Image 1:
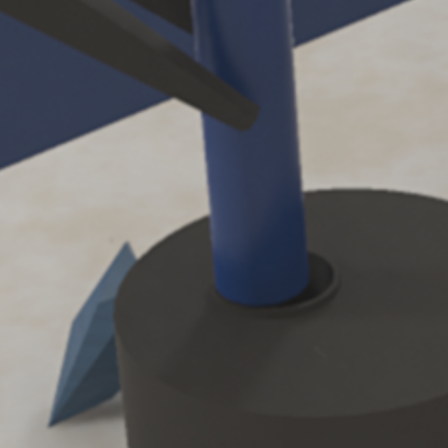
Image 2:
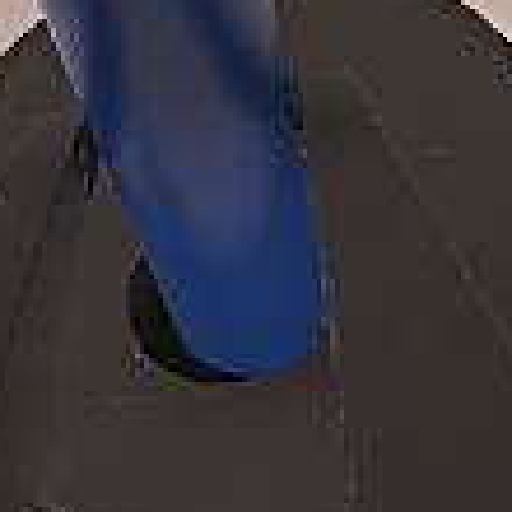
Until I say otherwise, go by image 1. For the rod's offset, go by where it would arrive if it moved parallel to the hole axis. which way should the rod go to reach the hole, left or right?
right
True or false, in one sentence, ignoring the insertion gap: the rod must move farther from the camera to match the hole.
True, it must move farther from the camera.
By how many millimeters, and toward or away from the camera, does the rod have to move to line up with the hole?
3.5 mm away from the camera.
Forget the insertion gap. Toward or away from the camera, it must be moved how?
Away from the camera
